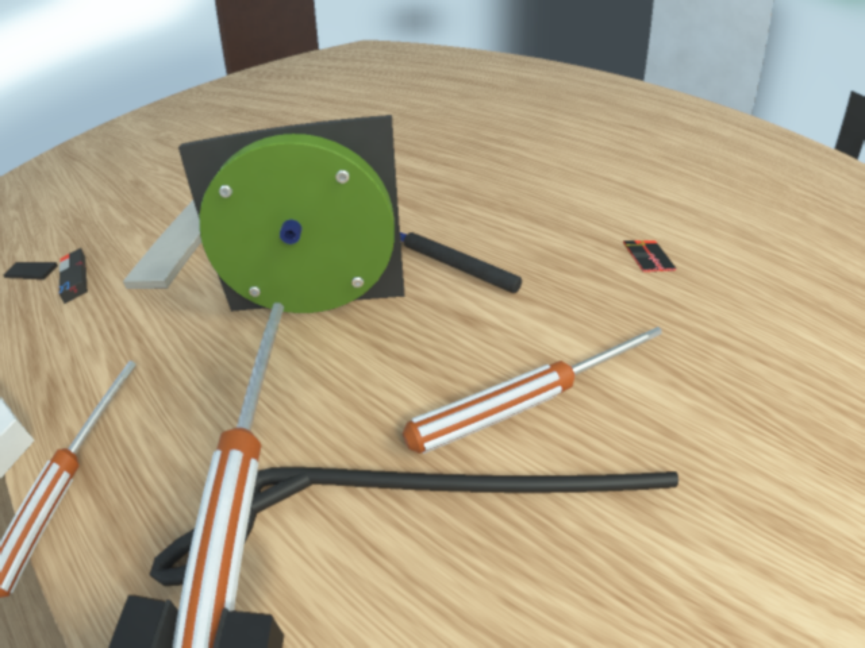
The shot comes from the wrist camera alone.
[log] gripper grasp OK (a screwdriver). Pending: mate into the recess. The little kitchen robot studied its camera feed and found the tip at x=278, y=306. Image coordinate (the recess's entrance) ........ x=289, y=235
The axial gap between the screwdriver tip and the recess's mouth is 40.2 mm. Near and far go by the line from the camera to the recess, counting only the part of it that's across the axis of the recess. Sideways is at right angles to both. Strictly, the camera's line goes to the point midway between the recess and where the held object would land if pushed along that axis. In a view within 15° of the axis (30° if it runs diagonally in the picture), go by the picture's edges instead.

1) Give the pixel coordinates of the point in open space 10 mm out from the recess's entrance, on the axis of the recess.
x=286, y=247
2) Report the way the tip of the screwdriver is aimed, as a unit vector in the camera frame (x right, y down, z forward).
[-0.04, -0.68, 0.73]
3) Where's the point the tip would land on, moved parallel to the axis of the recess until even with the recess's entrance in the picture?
x=293, y=248
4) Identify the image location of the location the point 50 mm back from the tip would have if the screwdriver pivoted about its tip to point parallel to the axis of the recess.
x=255, y=412
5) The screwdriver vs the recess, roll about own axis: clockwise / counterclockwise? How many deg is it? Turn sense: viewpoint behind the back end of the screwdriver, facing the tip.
Can't tell exactly from this view: somewhere between 12° clockwise and 24° counterclockwise. A closer look or another angle would help.
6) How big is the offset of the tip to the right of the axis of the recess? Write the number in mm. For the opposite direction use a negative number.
3.1
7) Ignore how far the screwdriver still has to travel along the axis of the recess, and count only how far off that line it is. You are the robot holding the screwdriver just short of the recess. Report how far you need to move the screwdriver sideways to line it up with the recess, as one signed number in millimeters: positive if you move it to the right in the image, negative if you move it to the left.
-3.1 mm
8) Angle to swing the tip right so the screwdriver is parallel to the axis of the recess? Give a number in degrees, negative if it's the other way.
-3
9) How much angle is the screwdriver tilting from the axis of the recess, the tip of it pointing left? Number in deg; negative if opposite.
-3
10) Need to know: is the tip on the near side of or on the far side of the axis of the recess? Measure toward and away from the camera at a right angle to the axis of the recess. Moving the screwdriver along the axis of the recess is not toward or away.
far side
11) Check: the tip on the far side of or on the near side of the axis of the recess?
far side
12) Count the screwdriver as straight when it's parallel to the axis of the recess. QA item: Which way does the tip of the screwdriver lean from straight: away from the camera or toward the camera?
The tip leans 3° toward the camera.
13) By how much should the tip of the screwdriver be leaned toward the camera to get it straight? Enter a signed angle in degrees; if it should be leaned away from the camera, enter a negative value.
-3°
